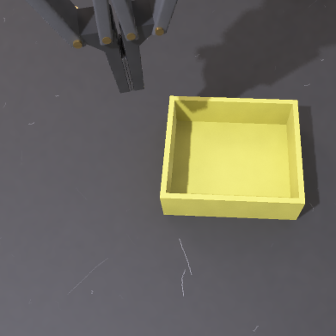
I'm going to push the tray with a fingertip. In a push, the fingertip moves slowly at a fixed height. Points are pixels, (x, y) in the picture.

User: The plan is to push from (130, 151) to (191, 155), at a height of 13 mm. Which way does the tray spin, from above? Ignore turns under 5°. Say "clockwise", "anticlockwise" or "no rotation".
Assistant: no rotation
